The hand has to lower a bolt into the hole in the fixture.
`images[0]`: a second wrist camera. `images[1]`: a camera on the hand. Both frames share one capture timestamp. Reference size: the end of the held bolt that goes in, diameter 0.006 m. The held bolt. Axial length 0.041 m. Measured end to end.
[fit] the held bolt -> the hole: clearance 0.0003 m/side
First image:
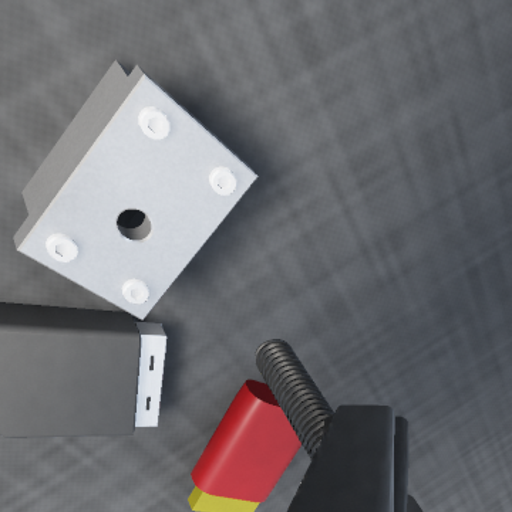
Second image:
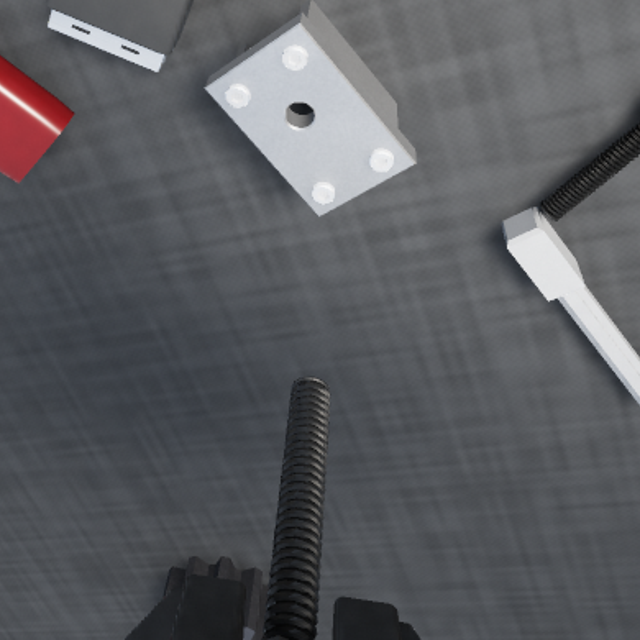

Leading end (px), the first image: [273, 355]
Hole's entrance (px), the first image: [134, 225]
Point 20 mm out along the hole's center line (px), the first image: [158, 272]
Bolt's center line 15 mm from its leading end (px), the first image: [310, 415]
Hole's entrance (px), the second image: [299, 116]
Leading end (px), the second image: [311, 389]
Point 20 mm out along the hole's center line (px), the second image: [290, 167]
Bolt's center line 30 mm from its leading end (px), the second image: [291, 612]
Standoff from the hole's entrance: 64.4 mm
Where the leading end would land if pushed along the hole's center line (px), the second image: [332, 151]
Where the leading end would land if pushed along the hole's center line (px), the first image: [165, 181]
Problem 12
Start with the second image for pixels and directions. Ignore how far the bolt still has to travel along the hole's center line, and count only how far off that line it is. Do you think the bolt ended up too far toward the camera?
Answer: No
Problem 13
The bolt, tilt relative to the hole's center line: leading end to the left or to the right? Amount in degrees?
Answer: 0°
